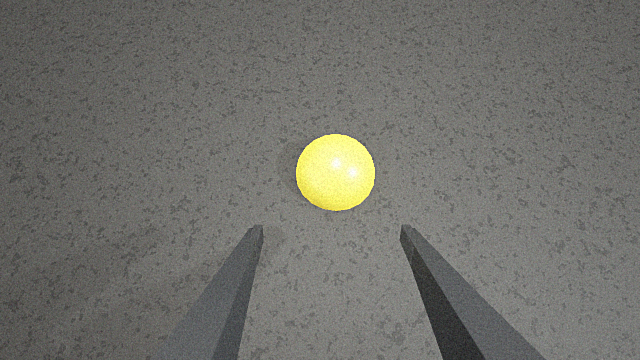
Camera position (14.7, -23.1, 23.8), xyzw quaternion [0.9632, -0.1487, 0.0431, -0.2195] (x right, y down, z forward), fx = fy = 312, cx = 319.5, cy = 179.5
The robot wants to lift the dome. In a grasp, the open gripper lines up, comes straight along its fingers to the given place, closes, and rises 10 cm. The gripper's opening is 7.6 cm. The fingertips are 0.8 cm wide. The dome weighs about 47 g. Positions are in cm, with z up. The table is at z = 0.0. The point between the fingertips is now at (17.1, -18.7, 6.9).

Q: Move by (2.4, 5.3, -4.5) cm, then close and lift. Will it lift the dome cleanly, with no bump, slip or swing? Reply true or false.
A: false
